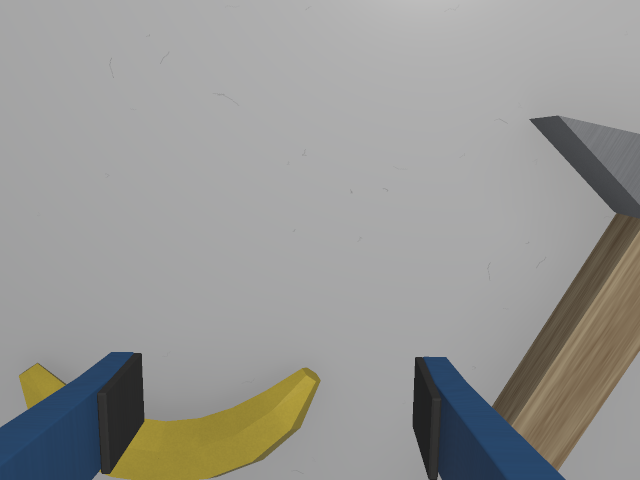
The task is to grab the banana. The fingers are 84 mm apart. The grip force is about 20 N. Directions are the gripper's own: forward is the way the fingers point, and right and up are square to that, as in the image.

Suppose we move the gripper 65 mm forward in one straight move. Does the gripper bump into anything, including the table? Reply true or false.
false
